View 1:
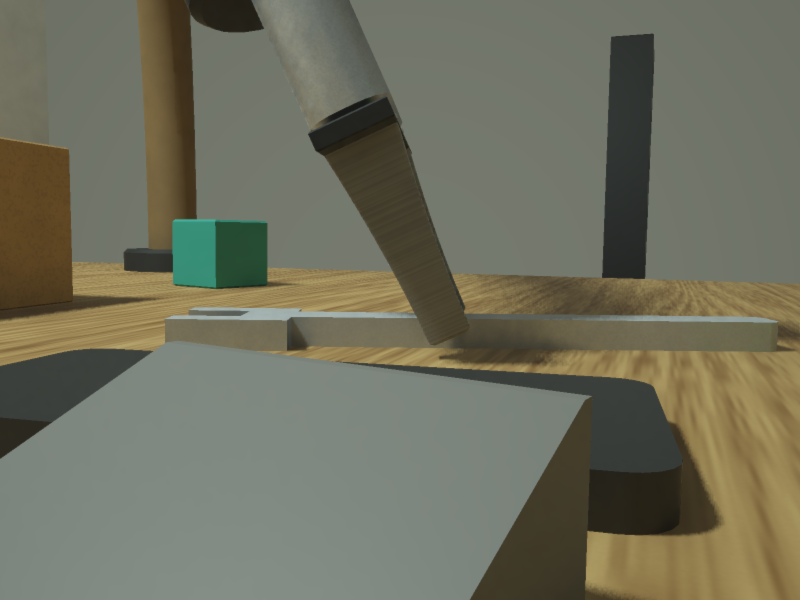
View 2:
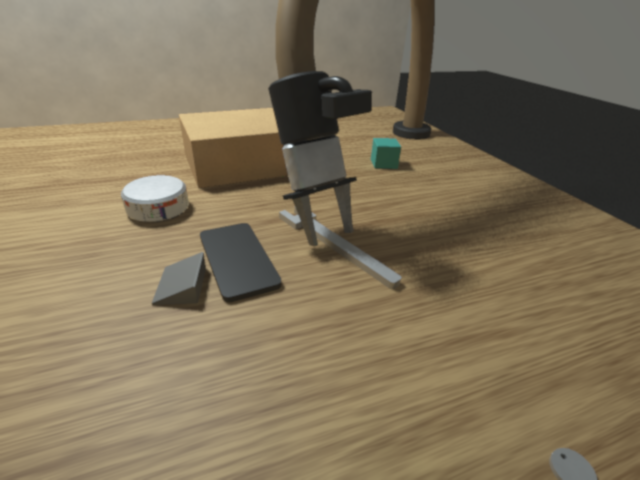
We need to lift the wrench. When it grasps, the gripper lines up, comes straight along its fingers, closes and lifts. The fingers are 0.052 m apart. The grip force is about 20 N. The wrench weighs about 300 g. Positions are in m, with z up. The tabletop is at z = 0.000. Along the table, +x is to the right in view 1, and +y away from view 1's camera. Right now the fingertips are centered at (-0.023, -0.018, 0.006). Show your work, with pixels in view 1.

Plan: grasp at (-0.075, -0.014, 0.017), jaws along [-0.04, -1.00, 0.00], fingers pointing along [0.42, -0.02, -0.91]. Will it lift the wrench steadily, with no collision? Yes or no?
Open fingertips: (285, 299) and (311, 287)
Their height above the table: 0.017 m
Way in: clear.
Between the pads: nothing. They close 0.005 m short of it.
Answer: No
